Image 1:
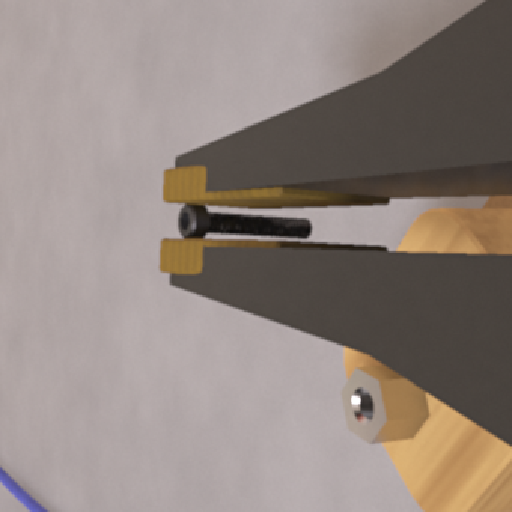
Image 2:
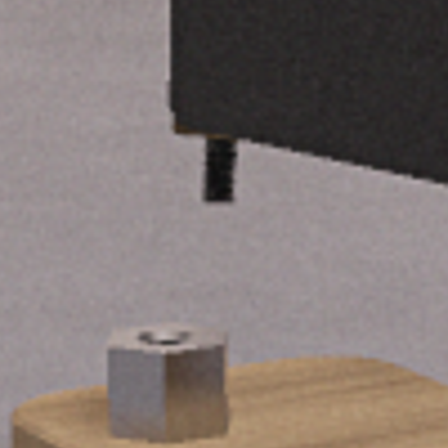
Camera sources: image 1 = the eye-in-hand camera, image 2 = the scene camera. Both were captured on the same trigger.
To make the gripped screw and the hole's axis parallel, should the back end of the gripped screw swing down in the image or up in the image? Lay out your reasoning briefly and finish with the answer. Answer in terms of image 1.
Tip at (306, 229)
20 mm back along its center line: (214, 223)
If it were straight, that would be at (212, 229)
The difference has a component of 5.5 px up in the image
At about 5.61 px/mm, that's 5.5 / 5.61 = 1.0 mm
Its back end leans asin(1.0 / 20) = 3° that way, so its tip points down in the image
=> down
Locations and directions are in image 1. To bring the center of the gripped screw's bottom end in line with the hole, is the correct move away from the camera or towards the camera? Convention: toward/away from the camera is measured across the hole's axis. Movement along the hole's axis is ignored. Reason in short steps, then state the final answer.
Image 1: tip at (306, 229), hole at (363, 405)
Image 2: tip at (218, 202), hole at (167, 337)
Let g be the gap along the axis, d the offset away from image 1's camera, and s the offset downward in image 1
s ≈ -33.3 mm
In image 1 it looks 5.9 mm out along the axis: 0.8 g + 0.59 d + 0.07 s = 5.9
In image 2 it looks 6.4 mm across the axis (right is positive): -0.96 d - 0.27 s = 6.4
Solving: g = 8.3 mm, d = 2.7 mm
=> towards
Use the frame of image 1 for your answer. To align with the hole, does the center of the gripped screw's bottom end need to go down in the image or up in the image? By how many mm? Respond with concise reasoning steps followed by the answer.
Tip at (306, 229), hole at (363, 405)
Gap along the axis ≈ 8.2 mm
Pushed straight in, it lands at (342, 229)
Its miss has a component of 177.5 px up in the image
Scale that way ≈ 5.33 px/mm
Offset = 177.5 / 5.33 = 33.3 mm
=> down, 33.3 mm
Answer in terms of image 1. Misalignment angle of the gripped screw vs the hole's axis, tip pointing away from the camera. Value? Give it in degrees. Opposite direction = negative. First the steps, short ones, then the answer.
Tip at (306, 229)
20 mm back along its center line: (214, 223)
If it were straight, that would be at (212, 229)
The difference has a component of 2.6 px towards the camera
At about 2.73 px/mm, that's 2.6 / 2.73 = 1.0 mm
Its back end leans asin(1.0 / 20) = 3° that way, so its tip points away from the camera
=> 3
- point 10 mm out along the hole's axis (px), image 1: (318, 410)
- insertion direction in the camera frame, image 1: [0.88, 0.00, 0.47]
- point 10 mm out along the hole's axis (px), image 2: (164, 245)
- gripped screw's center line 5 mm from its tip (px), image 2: (219, 159)
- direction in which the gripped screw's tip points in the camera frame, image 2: [-0.06, 0.97, 0.22]
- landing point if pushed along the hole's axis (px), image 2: (220, 271)
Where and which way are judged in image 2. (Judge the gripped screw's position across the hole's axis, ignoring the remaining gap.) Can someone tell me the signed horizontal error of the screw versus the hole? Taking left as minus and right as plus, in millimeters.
+6.1 mm
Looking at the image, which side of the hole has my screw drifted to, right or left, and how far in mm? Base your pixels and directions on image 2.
Right, 6.1 mm
